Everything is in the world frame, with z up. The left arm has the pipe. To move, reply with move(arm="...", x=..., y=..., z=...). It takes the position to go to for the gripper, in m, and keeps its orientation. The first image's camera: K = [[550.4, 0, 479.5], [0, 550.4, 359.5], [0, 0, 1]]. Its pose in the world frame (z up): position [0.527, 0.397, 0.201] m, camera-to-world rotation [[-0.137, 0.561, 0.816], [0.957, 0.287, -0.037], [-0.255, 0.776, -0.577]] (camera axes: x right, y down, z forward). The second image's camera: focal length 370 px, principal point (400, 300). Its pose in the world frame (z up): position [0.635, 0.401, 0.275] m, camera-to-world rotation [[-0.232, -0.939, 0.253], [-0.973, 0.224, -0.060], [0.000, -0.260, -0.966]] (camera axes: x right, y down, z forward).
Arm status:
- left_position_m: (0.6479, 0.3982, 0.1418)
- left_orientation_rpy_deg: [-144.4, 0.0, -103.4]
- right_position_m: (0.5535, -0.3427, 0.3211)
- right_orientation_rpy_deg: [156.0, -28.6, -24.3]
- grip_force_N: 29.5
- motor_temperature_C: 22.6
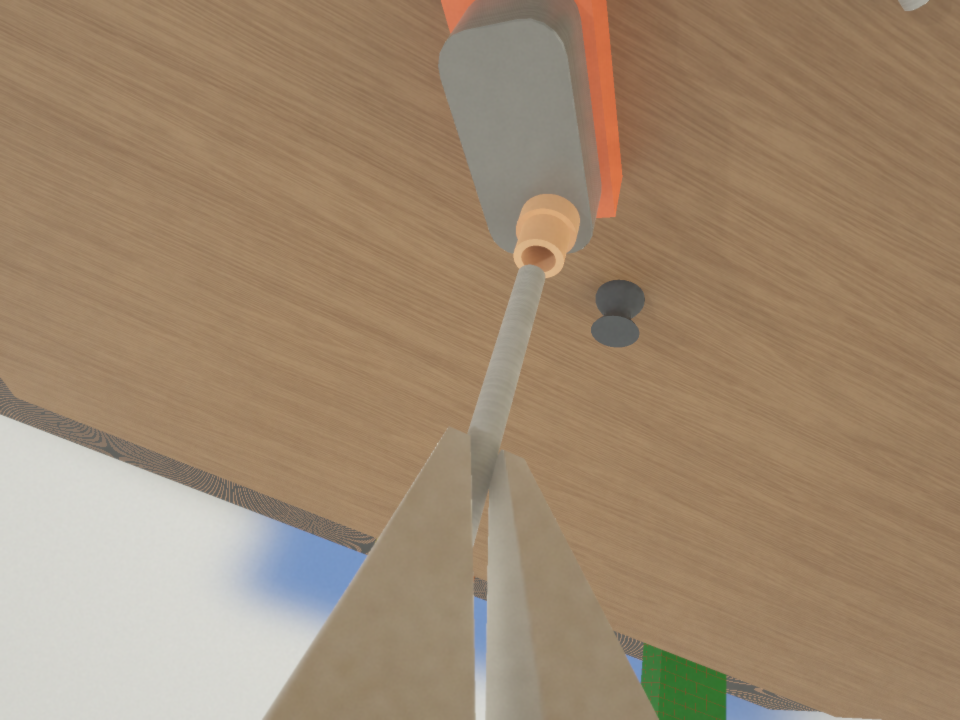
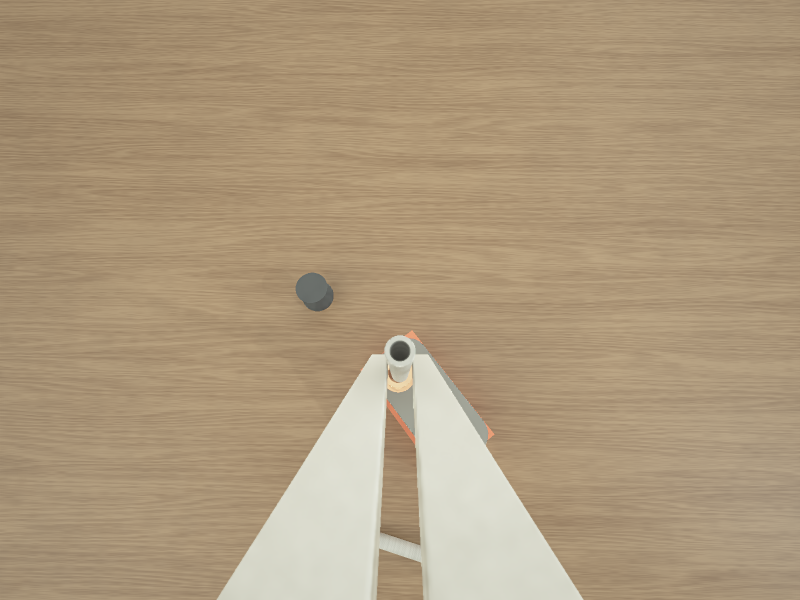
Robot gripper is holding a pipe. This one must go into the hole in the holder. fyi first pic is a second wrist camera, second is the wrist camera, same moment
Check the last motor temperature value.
22.6 C
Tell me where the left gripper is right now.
(0.6479, 0.3982, 0.1418)
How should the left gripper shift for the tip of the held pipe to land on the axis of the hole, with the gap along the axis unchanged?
move(arm="left", x=0.6495, y=0.3988, z=0.1418)
